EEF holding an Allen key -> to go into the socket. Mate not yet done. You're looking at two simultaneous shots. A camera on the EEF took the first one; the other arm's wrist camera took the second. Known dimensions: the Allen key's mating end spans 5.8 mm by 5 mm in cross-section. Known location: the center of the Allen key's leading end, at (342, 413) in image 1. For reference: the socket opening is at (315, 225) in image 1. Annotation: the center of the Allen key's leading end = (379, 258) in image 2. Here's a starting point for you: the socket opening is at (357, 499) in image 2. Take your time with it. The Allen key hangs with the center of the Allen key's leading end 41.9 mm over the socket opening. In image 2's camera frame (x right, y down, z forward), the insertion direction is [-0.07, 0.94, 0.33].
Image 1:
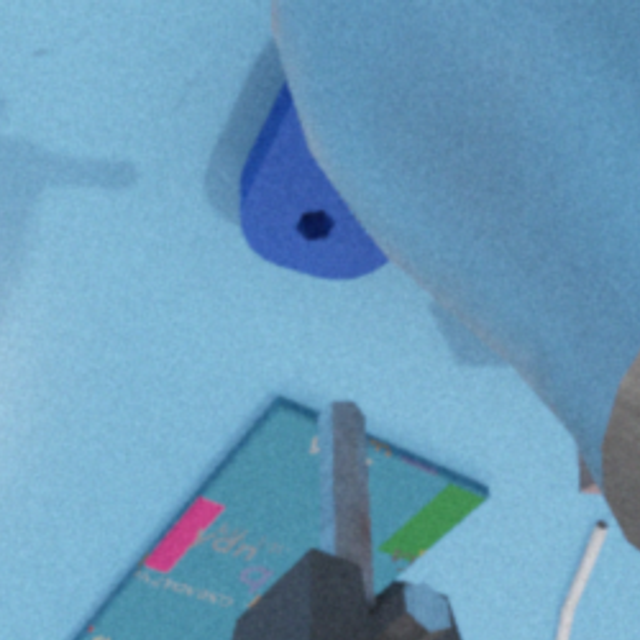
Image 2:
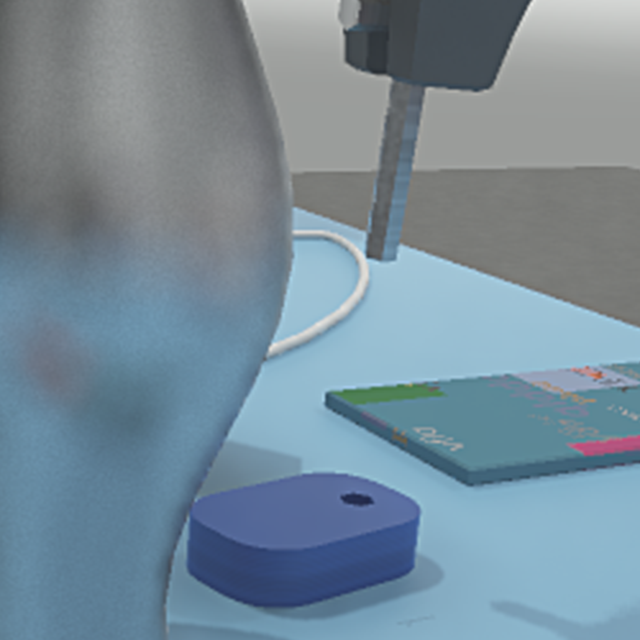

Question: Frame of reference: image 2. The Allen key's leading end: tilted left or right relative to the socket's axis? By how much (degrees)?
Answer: Left, 3°
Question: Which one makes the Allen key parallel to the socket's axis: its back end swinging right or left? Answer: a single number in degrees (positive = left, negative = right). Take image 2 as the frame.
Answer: 3
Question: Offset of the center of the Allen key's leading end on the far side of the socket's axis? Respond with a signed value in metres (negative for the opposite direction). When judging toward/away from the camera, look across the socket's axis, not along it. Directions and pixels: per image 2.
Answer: -0.0005
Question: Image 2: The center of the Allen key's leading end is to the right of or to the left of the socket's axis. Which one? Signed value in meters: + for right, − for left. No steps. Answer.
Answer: -0.0005
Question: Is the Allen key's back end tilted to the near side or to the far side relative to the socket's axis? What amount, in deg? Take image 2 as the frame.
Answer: Near side, 3°
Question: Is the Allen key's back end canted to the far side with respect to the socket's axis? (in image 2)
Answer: No
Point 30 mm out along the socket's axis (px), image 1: (331, 354)
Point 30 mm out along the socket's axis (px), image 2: (375, 329)
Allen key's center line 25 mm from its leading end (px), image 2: (405, 101)
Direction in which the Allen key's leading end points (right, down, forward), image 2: [-0.12, 0.92, 0.39]
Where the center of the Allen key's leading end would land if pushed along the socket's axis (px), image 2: (354, 500)
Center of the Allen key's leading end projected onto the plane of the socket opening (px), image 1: (317, 222)
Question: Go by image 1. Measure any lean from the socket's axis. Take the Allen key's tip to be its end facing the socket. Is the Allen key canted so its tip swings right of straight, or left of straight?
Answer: Right
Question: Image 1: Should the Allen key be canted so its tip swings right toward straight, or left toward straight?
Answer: Left
